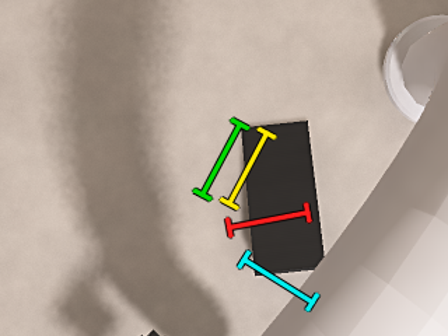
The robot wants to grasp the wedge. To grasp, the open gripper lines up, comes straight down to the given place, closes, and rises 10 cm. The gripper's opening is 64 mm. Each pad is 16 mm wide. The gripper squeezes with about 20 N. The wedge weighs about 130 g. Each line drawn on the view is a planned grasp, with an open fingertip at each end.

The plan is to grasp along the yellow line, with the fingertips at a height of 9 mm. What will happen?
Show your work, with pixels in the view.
Open fingertips: [229, 203] and [266, 133]
Way in: clear.
The fingers overlap it by 12 mm from their tips.
They meet a corner or a slope.
That's too steep for friction to hold.
Answer: It slips out of the fingers as they lift.
